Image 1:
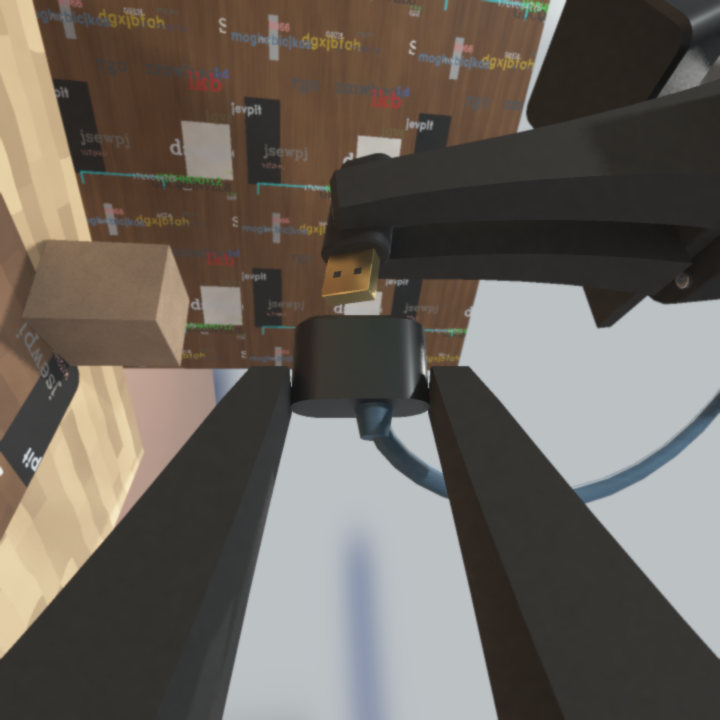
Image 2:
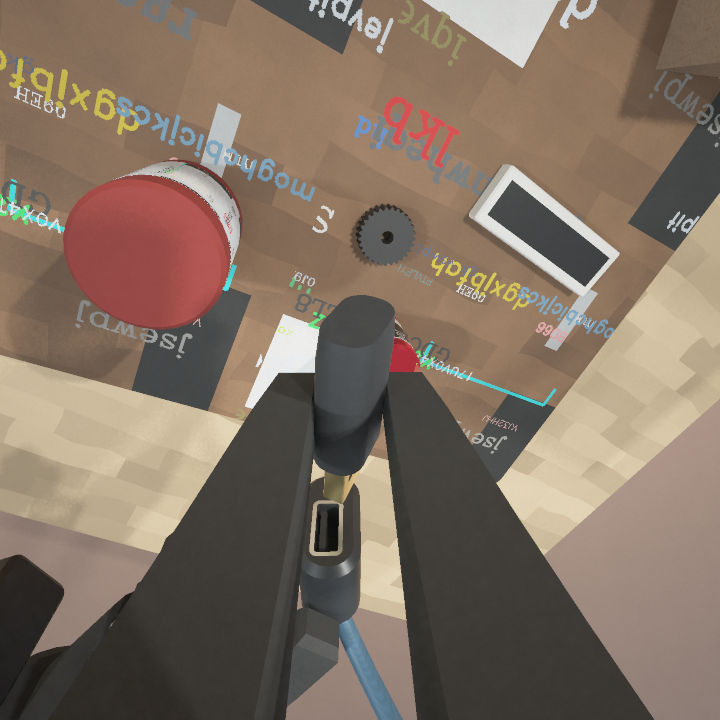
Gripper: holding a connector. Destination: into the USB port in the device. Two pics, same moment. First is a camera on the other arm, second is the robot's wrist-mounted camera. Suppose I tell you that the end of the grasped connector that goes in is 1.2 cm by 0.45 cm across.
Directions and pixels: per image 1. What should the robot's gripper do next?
Tilt the connector's rear end 7° left and 4° closer to the camera, pivoting on its tip. Roll it 23° counterclockwise, as seen from its rear end. Move the connector 5.2 mm right and 3.7 mm closer to the camera. Then push it straight in.

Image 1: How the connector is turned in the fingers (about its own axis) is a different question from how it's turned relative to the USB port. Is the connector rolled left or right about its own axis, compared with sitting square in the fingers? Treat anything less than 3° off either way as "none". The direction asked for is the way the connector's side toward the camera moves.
left
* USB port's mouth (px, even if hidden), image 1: (371, 325)
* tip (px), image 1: (348, 298)
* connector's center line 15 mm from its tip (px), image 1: (356, 247)
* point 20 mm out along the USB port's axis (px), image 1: (370, 248)
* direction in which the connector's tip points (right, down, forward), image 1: [-0.12, 0.89, -0.44]
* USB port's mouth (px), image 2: (327, 526)
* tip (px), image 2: (344, 479)
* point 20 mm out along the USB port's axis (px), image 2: (324, 458)
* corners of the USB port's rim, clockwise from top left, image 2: (317, 503), (339, 503), (338, 551), (313, 552)
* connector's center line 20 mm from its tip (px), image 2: (350, 415)
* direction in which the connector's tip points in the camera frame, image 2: [-0.08, 0.78, 0.62]
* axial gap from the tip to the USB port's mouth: 8.9 mm
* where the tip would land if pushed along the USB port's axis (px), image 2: (344, 507)
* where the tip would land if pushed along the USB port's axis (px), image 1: (348, 333)

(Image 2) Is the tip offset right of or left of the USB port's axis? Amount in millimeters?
4.0 mm right
